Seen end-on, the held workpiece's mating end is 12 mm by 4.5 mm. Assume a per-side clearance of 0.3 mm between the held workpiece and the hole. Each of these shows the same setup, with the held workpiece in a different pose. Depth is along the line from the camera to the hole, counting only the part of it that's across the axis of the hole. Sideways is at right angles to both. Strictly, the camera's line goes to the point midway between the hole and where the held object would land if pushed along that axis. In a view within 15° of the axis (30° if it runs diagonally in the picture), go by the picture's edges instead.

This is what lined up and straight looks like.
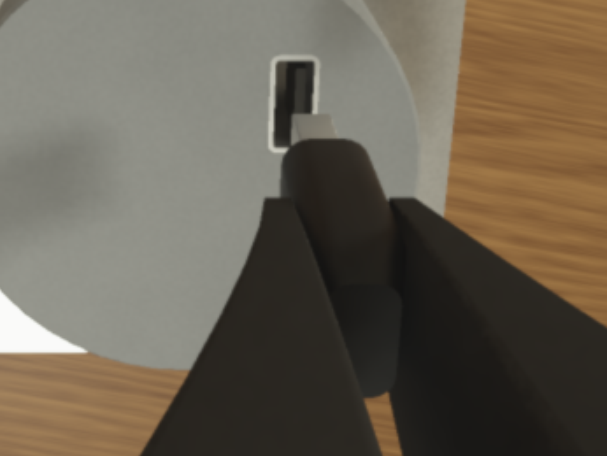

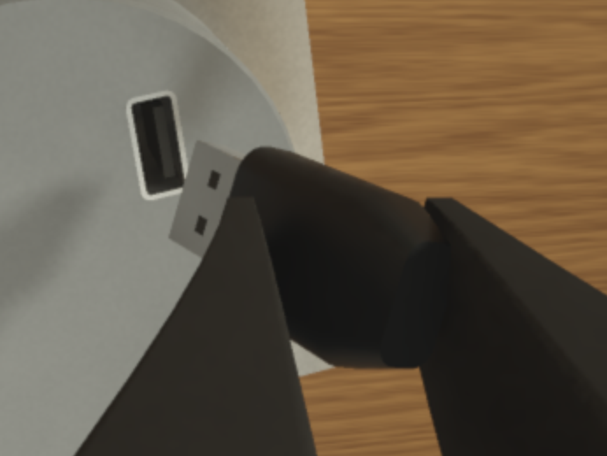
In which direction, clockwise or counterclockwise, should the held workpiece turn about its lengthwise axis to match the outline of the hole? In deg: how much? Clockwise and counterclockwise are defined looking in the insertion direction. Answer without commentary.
counterclockwise, 29°

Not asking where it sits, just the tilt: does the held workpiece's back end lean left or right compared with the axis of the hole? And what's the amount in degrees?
right, 18°

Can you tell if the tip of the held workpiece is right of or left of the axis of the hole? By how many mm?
right, 1.1 mm
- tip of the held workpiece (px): (196,192)

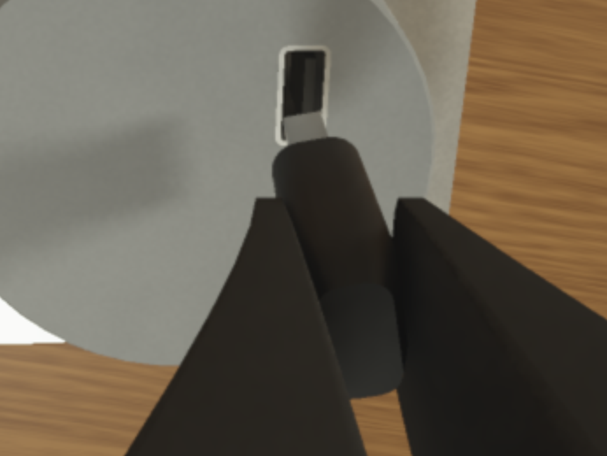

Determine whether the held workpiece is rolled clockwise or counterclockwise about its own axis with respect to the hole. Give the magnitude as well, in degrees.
counterclockwise, 11°

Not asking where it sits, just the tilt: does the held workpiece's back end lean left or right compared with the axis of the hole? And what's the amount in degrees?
left, 1°

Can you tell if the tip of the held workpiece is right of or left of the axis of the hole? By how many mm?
left, 1.7 mm
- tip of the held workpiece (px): (308,159)

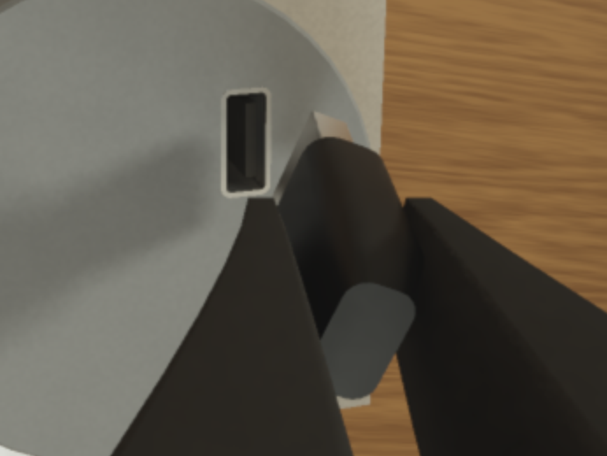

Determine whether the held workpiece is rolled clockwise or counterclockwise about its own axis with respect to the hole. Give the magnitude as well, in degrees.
clockwise, 21°

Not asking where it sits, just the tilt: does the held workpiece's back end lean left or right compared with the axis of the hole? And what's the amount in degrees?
left, 14°

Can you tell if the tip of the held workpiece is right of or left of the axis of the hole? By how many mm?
right, 5.4 mm
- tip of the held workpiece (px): (308,159)
